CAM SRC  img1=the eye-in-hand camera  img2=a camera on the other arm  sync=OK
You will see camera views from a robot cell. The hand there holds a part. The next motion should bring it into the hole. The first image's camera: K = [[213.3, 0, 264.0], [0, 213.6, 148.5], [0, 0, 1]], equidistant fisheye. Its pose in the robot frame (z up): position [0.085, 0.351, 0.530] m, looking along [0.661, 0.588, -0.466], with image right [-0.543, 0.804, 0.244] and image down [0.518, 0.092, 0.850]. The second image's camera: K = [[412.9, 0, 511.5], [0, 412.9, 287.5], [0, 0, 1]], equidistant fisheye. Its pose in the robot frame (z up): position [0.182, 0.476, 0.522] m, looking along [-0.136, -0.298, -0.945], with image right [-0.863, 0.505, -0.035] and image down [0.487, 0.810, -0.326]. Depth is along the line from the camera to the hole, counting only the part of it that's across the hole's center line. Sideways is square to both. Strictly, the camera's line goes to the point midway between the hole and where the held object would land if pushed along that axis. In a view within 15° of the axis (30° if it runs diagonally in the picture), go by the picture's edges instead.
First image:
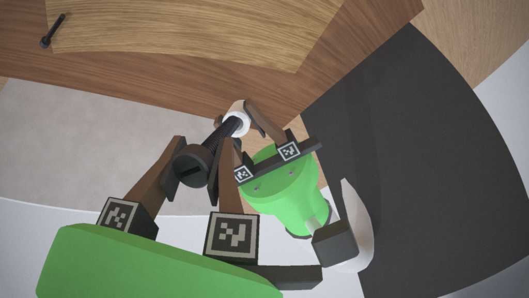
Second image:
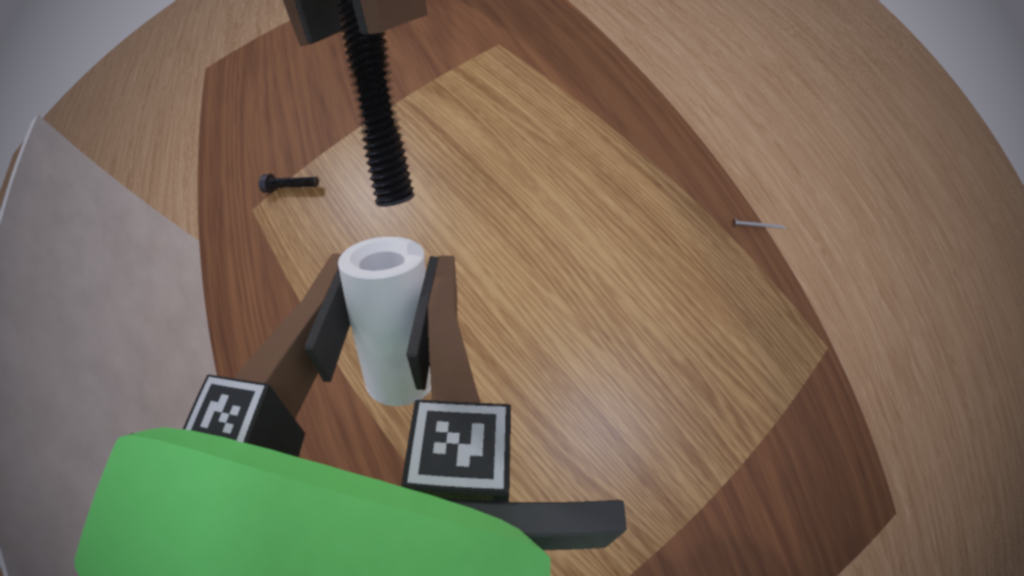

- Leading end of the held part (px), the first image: [233, 121]
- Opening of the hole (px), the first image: [235, 124]
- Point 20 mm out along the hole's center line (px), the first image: [231, 134]
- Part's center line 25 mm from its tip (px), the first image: [220, 136]
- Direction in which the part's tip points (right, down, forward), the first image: [0.18, -0.45, 0.88]
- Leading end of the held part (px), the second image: [395, 200]
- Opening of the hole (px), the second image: [380, 254]
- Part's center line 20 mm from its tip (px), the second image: [378, 118]
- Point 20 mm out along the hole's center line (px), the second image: [372, 174]
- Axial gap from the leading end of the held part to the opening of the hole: 12.0 mm
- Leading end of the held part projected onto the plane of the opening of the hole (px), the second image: [399, 245]
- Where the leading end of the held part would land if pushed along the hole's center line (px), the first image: [235, 116]
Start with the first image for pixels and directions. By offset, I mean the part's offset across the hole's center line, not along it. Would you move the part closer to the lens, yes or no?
No
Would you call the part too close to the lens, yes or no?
Yes
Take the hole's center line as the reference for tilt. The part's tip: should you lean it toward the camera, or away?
away
